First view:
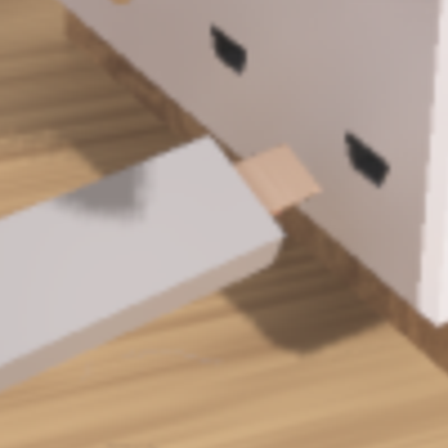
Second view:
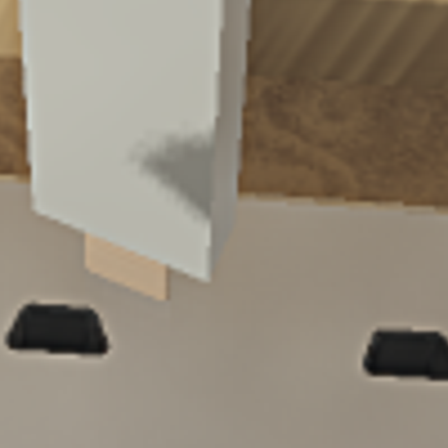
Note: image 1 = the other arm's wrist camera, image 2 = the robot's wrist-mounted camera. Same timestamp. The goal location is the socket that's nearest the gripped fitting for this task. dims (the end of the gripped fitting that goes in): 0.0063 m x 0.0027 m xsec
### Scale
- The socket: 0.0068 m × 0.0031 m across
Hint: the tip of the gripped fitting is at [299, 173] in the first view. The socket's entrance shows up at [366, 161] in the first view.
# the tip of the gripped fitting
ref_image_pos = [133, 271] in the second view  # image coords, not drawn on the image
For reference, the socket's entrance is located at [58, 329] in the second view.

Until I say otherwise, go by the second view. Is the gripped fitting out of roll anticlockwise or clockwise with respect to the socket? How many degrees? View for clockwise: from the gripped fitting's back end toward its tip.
Clockwise, 22.9°
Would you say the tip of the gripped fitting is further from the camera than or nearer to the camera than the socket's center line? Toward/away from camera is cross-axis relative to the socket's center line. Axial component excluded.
Further
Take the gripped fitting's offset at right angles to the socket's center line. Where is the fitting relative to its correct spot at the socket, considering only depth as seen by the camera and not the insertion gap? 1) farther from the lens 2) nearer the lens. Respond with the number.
1
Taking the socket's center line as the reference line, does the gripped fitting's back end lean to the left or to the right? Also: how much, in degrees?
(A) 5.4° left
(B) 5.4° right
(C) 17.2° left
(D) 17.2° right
A
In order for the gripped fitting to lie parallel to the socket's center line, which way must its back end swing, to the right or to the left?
Right
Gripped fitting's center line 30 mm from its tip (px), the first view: [30, 290]
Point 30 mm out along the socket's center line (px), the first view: [85, 262]
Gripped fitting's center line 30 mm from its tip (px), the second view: [133, 20]
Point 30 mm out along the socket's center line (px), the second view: [92, 92]
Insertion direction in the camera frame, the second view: [-0.10, 0.68, 0.72]
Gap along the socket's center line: 4 mm
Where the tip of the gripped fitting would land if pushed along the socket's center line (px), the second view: [128, 301]
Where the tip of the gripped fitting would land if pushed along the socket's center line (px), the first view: [336, 160]
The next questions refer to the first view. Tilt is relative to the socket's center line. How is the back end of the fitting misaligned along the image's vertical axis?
Tilted down
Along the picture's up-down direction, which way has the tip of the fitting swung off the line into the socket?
Upward
